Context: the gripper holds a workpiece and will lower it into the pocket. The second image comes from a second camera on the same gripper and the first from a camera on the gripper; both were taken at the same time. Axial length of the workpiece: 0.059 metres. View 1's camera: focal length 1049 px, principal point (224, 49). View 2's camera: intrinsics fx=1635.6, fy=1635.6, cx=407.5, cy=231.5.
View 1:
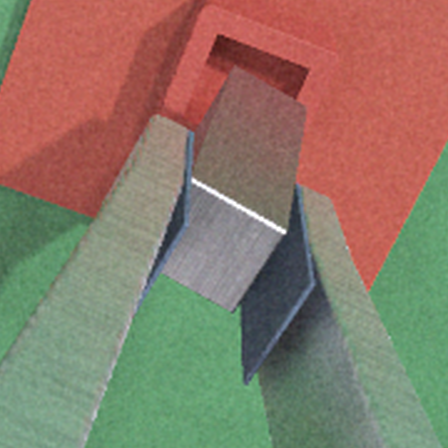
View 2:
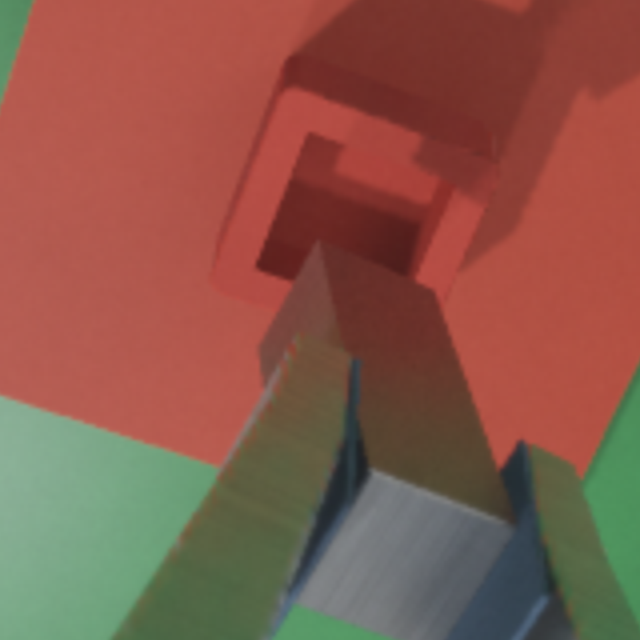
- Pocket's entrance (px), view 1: (245, 94)

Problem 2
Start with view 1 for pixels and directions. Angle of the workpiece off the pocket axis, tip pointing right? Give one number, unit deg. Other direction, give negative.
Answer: 6
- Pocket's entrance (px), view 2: (354, 227)

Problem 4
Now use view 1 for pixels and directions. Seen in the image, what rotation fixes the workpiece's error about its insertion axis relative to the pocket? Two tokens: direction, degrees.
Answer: anticlockwise 7

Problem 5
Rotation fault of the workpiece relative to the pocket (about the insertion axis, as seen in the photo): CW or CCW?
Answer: CW
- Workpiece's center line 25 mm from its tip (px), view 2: (367, 407)
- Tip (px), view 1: (250, 118)
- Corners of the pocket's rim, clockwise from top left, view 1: (217, 33), (310, 68), (272, 152), (181, 118)
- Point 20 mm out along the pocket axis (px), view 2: (354, 279)
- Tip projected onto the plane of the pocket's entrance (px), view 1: (251, 78)
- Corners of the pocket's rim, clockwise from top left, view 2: (308, 130), (456, 185), (398, 319), (253, 269)
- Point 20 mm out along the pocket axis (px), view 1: (244, 128)
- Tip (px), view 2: (345, 316)

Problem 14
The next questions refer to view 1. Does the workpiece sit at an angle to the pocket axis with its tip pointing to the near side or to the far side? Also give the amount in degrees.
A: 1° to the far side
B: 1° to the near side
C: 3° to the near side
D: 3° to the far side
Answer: D

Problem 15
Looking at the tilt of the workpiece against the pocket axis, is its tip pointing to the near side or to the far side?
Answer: Far side
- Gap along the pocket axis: 23.8 mm
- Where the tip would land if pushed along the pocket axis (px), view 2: (346, 252)

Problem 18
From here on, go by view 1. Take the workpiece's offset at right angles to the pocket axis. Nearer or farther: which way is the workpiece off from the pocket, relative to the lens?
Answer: Nearer

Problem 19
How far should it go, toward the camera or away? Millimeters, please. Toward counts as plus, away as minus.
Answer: -4.0 mm
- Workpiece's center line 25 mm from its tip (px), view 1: (236, 165)

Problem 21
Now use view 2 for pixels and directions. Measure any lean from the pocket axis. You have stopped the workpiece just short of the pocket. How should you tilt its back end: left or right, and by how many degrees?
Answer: Left, 6°

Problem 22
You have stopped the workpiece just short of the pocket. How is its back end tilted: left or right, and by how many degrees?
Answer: Right, 6°

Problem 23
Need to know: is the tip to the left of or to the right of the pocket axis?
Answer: Left
